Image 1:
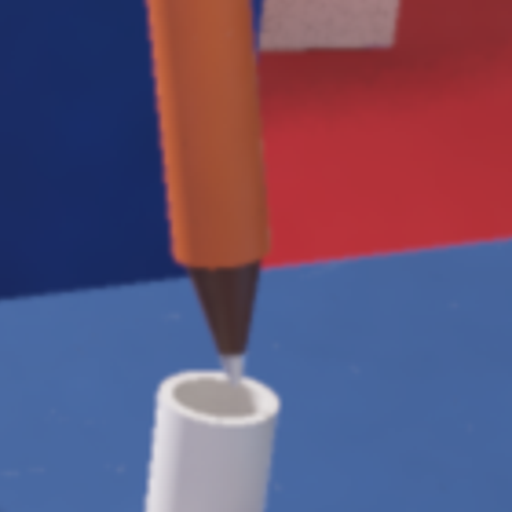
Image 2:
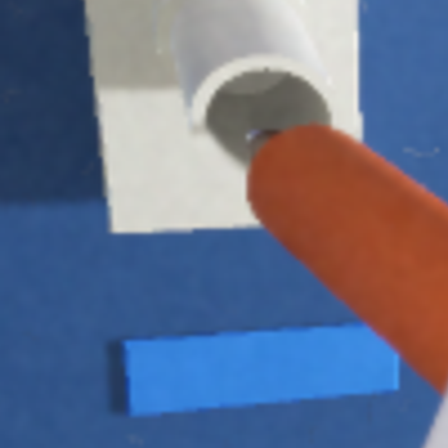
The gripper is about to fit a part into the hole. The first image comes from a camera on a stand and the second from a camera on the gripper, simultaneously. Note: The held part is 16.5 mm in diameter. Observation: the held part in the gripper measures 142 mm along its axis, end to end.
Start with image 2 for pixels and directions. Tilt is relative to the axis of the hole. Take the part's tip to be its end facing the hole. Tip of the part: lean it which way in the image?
Right
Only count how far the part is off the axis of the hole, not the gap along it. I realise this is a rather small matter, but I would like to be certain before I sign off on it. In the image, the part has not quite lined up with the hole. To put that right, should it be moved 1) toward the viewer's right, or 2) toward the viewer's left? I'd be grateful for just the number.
1
